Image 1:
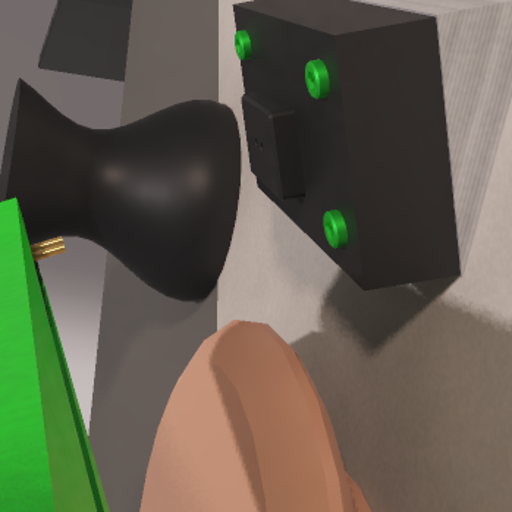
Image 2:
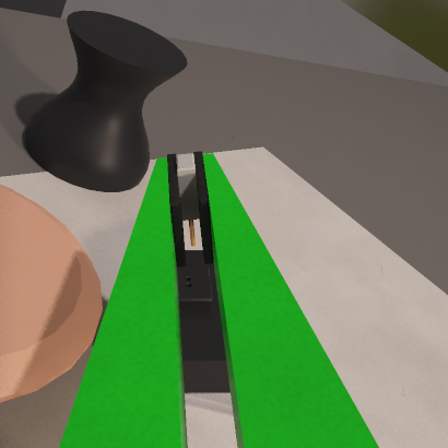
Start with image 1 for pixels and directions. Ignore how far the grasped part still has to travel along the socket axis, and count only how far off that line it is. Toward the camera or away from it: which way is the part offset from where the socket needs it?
Toward

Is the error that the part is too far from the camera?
No

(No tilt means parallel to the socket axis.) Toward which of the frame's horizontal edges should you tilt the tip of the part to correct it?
Toward the bottom edge

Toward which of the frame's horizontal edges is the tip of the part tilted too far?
Toward the top edge

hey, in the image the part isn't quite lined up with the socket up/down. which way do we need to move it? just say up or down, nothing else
up

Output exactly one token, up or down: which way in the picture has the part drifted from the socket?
down

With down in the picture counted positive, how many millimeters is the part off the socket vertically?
8 mm
